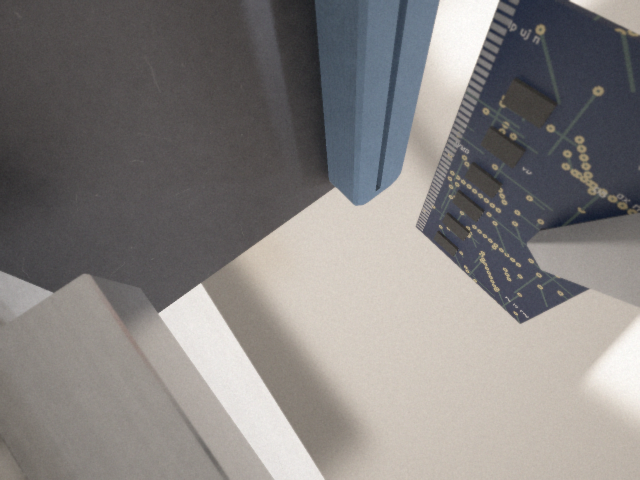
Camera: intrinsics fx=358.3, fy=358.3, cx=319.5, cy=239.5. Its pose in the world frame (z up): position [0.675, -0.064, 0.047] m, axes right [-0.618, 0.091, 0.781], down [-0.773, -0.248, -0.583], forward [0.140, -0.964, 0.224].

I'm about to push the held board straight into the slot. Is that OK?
Yes. It's lined up and straight, so slide it straight in.
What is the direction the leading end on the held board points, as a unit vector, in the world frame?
[0.97, -0.25, 0.00]
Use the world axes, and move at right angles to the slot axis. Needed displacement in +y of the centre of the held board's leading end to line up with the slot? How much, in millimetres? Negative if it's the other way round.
1
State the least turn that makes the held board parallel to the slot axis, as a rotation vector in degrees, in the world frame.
[0, 0, 0]
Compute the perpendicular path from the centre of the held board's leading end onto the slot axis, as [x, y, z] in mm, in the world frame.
[0.1, 0.5, 0.0]
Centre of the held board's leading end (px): (444, 150)
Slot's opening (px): (389, 105)
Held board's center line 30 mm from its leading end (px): (527, 215)
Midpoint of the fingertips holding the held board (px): (550, 240)
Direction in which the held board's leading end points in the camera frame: [-0.62, -0.69, 0.38]
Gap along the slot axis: 24 mm
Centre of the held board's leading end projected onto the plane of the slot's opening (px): (389, 106)
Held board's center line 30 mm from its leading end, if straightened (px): (527, 215)
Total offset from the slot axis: 1 mm
